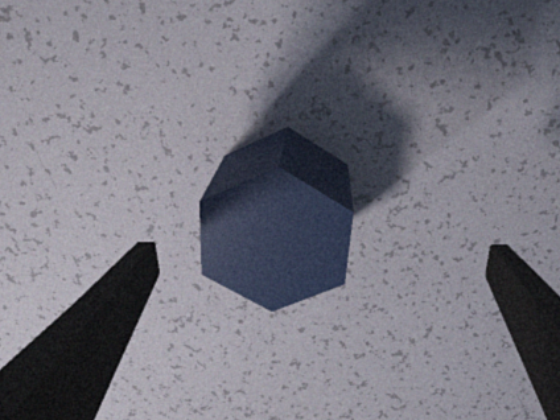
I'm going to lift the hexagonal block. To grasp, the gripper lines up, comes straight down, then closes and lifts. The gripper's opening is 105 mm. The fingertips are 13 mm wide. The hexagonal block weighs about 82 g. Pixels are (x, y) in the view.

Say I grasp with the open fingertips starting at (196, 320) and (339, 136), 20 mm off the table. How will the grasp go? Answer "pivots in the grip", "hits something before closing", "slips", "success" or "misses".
success
